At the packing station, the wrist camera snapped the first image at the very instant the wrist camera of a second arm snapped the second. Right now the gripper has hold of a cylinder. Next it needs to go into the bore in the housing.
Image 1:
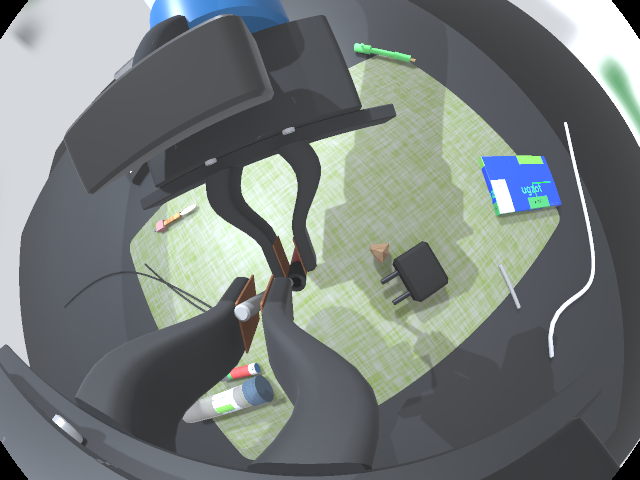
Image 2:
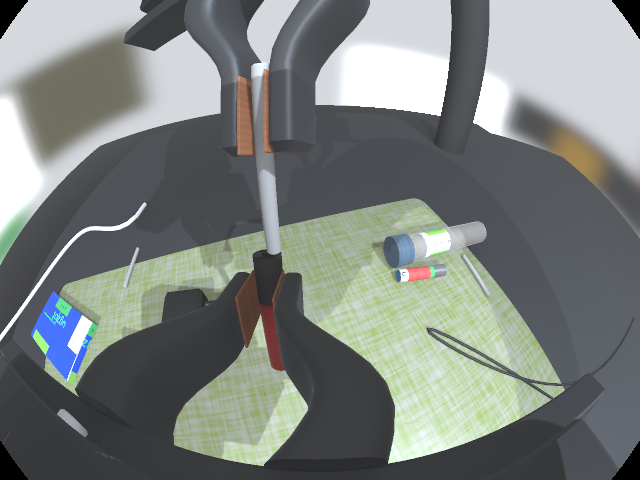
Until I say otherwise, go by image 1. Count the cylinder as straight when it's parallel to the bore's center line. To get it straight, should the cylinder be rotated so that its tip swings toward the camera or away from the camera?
Toward the camera
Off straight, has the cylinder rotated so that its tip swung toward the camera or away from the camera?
Away from the camera
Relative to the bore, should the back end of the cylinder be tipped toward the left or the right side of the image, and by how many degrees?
Toward the right side, 11 degrees
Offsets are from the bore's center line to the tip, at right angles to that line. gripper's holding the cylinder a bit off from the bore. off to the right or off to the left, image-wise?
to the left
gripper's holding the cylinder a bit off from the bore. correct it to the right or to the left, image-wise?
to the right
